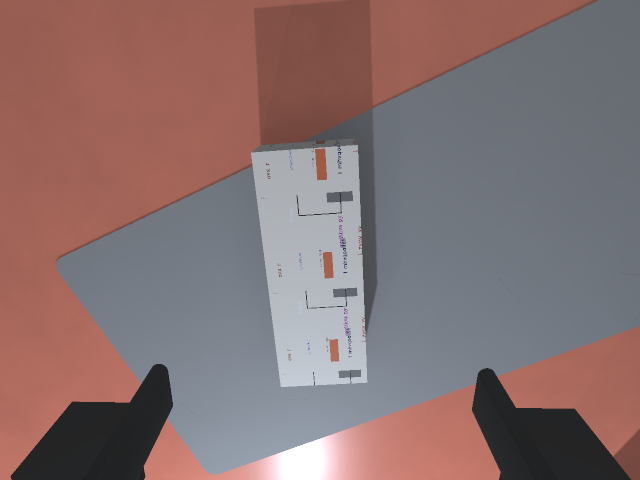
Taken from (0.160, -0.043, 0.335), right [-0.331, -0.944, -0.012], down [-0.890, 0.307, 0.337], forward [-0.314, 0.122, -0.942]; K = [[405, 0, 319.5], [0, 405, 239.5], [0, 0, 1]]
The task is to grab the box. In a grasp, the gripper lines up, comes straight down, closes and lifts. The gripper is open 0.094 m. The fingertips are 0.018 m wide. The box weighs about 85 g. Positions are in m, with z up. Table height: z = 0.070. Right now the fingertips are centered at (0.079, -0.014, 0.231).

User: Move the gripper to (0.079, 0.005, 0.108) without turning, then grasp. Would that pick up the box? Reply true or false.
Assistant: false

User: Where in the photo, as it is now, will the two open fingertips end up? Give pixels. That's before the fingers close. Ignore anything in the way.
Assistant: (215, 255) and (370, 257)
